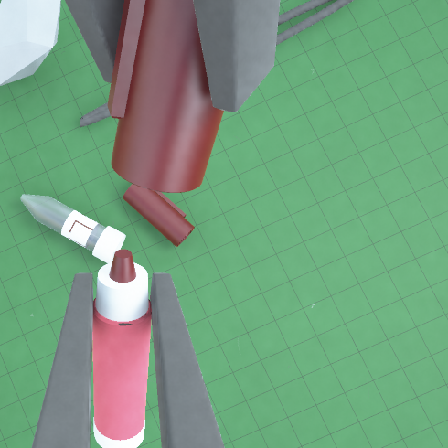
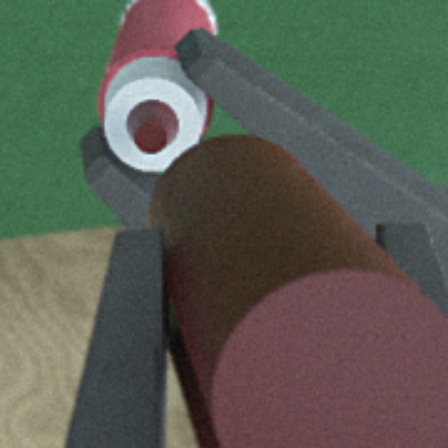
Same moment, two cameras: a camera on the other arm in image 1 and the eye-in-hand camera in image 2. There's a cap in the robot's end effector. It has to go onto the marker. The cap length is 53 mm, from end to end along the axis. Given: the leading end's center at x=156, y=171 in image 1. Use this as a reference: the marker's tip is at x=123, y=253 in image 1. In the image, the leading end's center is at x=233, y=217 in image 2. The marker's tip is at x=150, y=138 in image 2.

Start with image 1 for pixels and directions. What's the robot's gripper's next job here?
Swing the cap's tail end 9° left, pivoting on its leading end. Move the cap 6.7 mm left and 8.1 mm to the far side. Then slide it straight on.
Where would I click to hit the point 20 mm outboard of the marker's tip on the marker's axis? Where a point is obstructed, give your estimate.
x=125, y=178
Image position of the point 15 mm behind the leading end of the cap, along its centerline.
x=174, y=98
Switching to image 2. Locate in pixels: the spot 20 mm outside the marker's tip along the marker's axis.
x=142, y=187
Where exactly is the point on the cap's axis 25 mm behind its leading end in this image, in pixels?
x=272, y=283
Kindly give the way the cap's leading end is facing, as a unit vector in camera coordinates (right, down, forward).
[-0.14, -0.27, 0.95]
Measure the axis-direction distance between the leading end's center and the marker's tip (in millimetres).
25.5 mm
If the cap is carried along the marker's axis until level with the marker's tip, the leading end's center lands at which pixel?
x=230, y=151
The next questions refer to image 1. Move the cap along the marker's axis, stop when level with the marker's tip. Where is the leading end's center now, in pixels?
x=150, y=273
